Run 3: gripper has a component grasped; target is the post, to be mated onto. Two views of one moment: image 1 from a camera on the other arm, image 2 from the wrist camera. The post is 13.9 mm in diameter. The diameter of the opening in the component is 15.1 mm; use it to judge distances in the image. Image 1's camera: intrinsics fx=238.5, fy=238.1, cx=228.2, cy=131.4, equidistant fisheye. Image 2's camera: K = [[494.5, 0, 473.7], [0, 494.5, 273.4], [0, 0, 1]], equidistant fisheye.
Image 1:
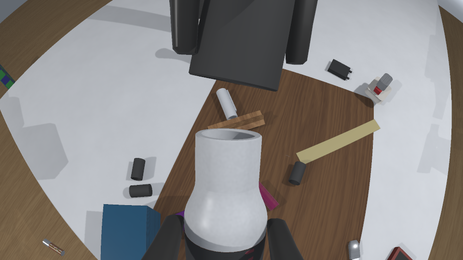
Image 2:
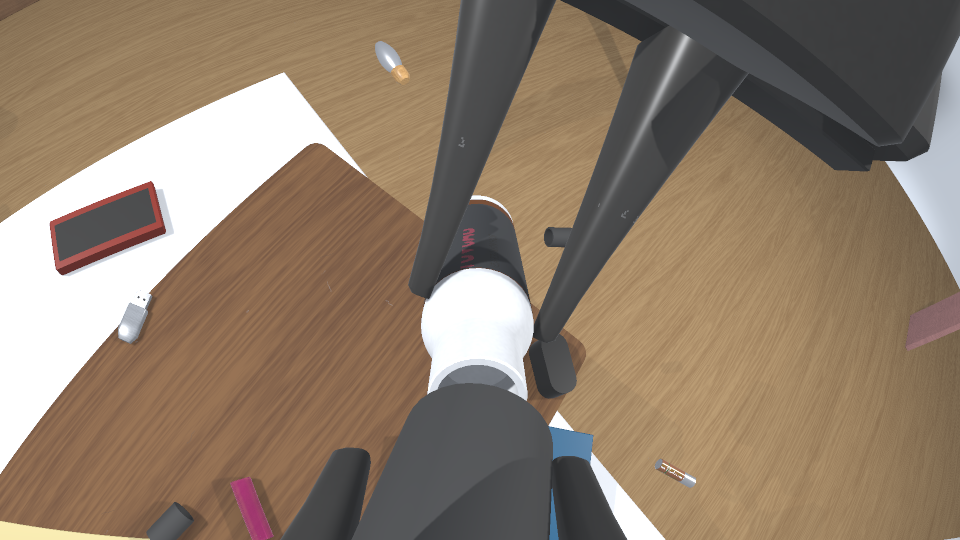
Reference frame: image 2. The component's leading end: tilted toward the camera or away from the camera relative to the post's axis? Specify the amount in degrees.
4 degrees away
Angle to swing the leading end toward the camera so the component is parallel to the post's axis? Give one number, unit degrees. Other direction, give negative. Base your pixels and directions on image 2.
4
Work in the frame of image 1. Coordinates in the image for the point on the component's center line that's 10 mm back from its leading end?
(242, 34)
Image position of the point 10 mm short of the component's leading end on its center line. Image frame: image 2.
(463, 503)
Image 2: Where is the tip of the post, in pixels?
(477, 398)
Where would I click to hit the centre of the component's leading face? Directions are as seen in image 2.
(477, 444)
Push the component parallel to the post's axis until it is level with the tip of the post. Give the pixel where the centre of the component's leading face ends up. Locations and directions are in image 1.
(231, 134)
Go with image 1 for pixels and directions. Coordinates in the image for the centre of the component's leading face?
(232, 82)
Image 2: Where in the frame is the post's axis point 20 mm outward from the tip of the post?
(477, 511)
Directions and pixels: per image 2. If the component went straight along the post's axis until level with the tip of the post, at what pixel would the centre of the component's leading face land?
(477, 391)
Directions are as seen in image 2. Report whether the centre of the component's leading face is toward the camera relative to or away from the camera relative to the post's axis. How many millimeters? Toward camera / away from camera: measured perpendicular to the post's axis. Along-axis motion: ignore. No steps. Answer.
1.3 mm toward
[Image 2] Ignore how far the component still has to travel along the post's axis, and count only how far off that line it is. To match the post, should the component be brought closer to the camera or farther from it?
Farther
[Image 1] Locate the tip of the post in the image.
(228, 133)
